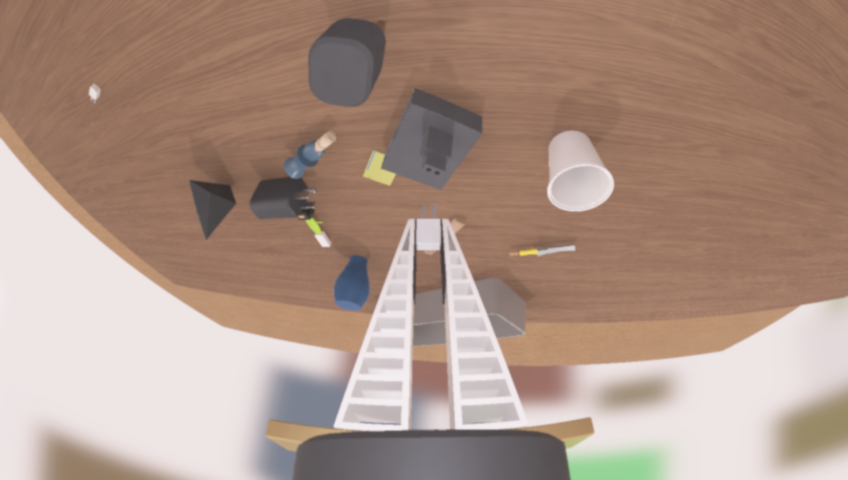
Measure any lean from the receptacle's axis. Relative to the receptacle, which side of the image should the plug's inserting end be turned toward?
Right
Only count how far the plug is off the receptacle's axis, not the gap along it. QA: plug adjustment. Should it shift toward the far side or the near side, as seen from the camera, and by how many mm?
Far side, 1.4 mm
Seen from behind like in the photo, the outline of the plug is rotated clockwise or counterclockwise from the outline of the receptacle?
counterclockwise
